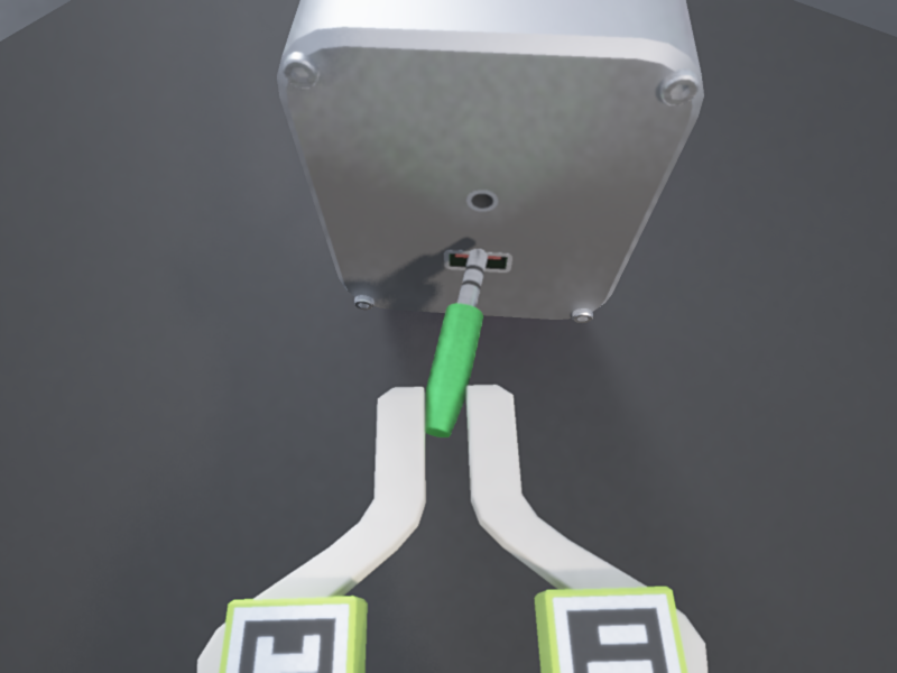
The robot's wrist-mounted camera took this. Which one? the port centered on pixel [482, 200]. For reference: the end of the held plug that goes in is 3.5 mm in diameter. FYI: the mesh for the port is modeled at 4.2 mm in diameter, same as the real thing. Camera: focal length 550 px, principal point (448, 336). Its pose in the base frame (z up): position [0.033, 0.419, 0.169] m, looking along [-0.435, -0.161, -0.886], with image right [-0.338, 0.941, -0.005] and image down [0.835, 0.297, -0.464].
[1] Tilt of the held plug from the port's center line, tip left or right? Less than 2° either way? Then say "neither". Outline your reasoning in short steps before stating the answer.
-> Tip at (479, 252)
30 mm back along its center line: (445, 393)
If it were straight, that would be at (470, 397)
The difference has a component of 25.0 px left
At about 5.91 px/mm, that's 25.0 / 5.91 = 4.2 mm
Its rear end leans asin(4.2 / 30) = 8° that way, so its tip points right
Final answer: right

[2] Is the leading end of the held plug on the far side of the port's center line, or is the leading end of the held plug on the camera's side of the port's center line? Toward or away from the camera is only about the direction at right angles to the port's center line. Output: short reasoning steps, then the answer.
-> Tip at (479, 252), port at (482, 200)
Gap along the axis ≈ 4.8 mm
Pushed straight in, it lands at (480, 233)
Its miss has a component of 32.2 px away from the camera
Scale that way ≈ 3.45 px/mm
Offset = 32.2 / 3.45 = 9.3 mm
Final answer: far side

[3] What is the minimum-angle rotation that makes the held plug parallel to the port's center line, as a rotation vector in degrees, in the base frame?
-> [0, 0, 8]

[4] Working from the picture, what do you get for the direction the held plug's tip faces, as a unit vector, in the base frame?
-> [-0.99, -0.13, 0.00]

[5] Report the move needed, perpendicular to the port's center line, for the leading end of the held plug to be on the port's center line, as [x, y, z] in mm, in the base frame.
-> [0.0, 0.0, 9.4]

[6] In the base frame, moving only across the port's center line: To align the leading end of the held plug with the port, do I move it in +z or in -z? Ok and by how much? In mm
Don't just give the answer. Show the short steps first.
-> Move right ≈ 0.0 mm, along [-0.27, 0.96, 0.01]
Move away from the camera ≈ -9.4 mm, along [0.00, 0.01, -1.00]
z: 0.0 × 0.01 + -9.4 × -1.0 = 9.4 mm
Final answer: +z, 9.4 mm

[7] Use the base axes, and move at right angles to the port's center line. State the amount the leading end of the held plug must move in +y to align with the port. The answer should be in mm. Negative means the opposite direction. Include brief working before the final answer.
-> Move right ≈ 0.0 mm, along [-0.27, 0.96, 0.01]
Move away from the camera ≈ -9.4 mm, along [0.00, 0.01, -1.00]
y: 0.0 × 0.96 + -9.4 × 0.01 = -0.1 mm
Final answer: -0.1
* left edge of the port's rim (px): (471, 200)
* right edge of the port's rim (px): (493, 201)
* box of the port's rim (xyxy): [471, 193, 493, 208]
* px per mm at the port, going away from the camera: 3.7
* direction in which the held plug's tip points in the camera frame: [0.21, -0.87, 0.45]
